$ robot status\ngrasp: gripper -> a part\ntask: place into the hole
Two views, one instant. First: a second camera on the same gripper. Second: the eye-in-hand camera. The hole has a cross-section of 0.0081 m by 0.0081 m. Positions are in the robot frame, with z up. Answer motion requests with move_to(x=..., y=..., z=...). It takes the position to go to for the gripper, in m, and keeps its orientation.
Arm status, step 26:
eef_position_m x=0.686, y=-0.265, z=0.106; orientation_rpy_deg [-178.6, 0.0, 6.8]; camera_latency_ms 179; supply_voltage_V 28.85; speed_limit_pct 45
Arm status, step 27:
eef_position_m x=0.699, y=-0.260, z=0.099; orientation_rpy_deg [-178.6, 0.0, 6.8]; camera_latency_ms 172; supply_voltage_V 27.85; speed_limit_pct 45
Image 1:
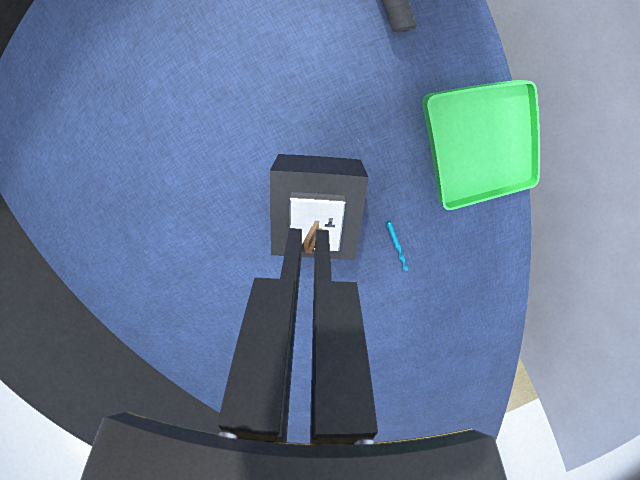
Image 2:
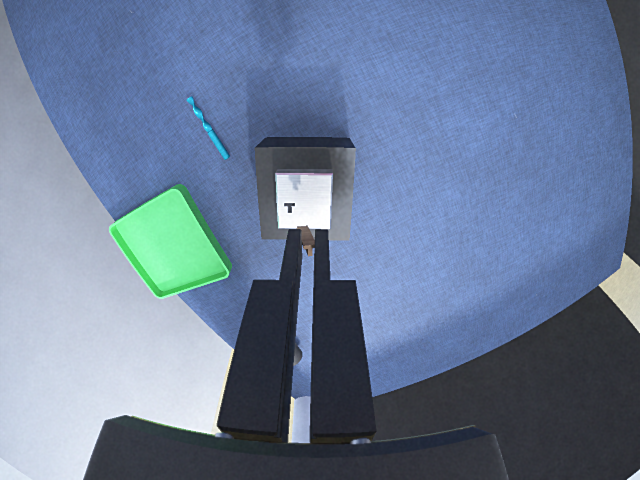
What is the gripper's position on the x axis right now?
0.699 m
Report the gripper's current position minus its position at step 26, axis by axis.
x=0.013, y=0.005, z=-0.007
